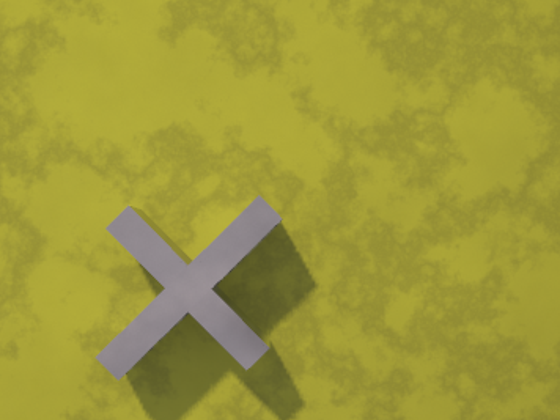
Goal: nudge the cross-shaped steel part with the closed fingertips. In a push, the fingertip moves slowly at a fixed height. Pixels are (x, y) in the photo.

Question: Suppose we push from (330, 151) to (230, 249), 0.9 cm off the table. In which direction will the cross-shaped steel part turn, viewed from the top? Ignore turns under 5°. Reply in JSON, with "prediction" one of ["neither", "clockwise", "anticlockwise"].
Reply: {"prediction": "neither"}
